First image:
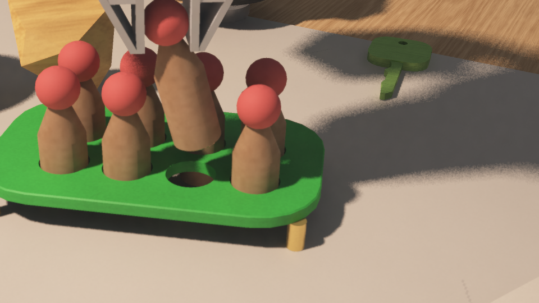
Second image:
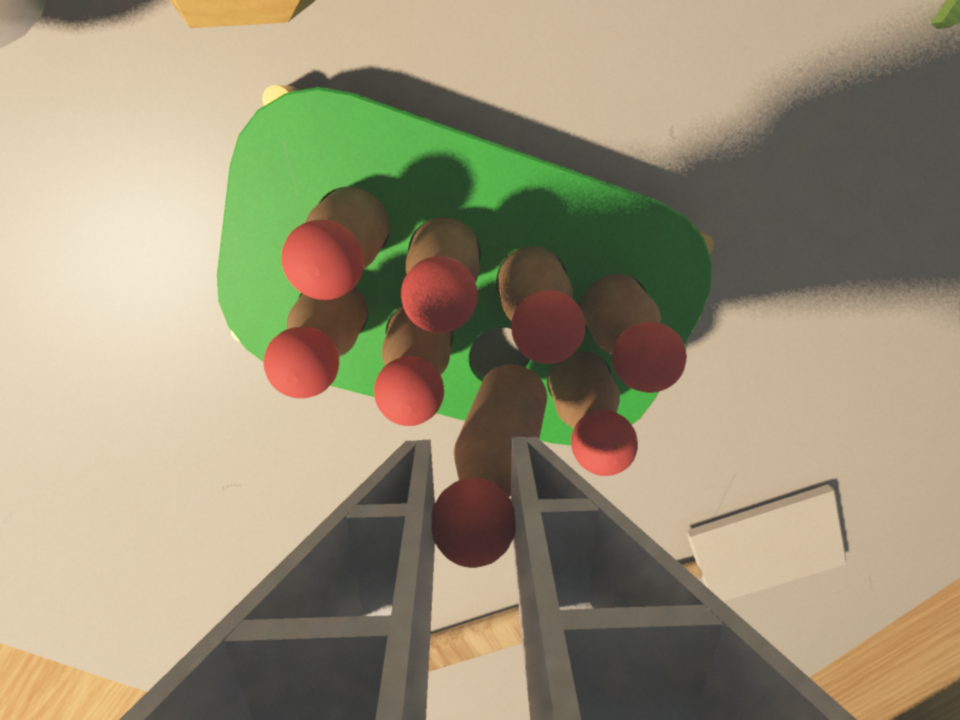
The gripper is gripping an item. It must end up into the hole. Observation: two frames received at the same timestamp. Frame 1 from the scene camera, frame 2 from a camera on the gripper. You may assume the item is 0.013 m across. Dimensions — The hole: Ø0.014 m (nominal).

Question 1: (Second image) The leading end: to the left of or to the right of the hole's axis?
Right
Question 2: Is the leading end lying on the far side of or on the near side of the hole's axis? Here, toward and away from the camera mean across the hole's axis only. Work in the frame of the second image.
Far side
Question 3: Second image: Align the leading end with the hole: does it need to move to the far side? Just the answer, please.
No
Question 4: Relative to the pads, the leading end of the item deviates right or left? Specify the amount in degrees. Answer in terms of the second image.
14 degrees right
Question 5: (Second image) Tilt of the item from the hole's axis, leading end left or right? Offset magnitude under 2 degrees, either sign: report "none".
Right
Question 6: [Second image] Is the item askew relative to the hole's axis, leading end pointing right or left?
Right
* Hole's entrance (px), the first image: (190, 173)
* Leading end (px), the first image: (197, 138)
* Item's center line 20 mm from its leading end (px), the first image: (179, 73)
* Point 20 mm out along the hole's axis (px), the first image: (191, 109)
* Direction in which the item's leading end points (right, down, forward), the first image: [0.18, 0.82, 0.54]
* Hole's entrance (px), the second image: (501, 358)
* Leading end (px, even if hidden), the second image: (513, 393)
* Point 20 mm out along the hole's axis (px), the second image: (508, 409)
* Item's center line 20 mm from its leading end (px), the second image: (493, 457)
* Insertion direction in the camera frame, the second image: [-0.03, -0.44, 0.90]
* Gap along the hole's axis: 11.9 mm
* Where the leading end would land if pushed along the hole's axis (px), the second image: (509, 364)
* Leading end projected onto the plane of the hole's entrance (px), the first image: (197, 176)
